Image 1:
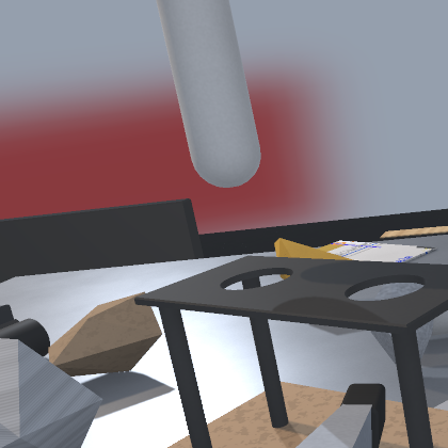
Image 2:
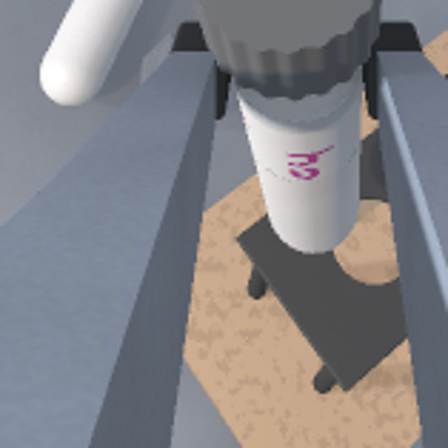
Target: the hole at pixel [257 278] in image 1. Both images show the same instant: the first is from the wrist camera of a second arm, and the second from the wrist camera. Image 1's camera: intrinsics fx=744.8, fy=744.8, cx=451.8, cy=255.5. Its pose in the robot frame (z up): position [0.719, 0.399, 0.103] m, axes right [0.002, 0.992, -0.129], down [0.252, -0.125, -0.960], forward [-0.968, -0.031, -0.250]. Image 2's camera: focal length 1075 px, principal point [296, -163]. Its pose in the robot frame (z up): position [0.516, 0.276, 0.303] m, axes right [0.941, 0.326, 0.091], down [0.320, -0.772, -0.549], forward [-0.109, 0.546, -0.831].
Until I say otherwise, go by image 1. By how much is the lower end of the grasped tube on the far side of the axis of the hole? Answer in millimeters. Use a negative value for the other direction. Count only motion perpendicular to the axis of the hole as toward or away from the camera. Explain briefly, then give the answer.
Image 1: tip at [233, 186], hole at [257, 278]
Image 2: tip at [314, 215], hole at [373, 239]
Let g be the gap along the axis, d the offset away from image 1's camera, and s the offset to the right in image 1
s ≈ -1.2 mm
In image 1 it looks 25.4 mm out along the axis: 0.97 g + 0.24 d = 25.4
In image 2 it looks -12.3 mm across the axis (right is positive): -0.84 d - 0.54 s = -12.3
Solving: g = 22.4 mm, d = 15.4 mm
So: 15.4
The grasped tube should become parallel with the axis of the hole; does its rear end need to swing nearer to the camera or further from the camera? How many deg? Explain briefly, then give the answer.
If it were straight, the grasped tube would be seen about 83° from end-on
It's seen about 91° from end-on
Its rear end leans 91 - 83 = 8° further from the camera, so its tip points nearer to the camera
So: Nearer, 8°
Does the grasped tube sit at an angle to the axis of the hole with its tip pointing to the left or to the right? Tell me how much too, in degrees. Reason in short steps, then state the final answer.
Tip at [233, 186]
30 mm back along its center line: [209, 74]
If it were straight, that would be at [209, 72]
The difference has a component of 1.1 px to the left
At about 3.98 px/mm, that's 1.1 / 3.98 = 0.3 mm
Its rear end leans asin(0.3 / 30) = 1° that way, so its tip points to the right
So: Right, 1°
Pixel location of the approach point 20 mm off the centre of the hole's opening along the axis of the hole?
[241, 202]
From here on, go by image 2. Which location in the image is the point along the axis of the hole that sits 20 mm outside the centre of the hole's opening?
[387, 216]
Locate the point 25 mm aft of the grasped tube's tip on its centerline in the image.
[310, 181]
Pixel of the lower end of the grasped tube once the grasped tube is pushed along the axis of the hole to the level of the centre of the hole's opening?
[304, 241]
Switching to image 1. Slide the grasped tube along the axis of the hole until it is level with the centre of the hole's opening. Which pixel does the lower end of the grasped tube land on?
[249, 266]
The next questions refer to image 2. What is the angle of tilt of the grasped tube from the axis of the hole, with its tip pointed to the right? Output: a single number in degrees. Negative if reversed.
8
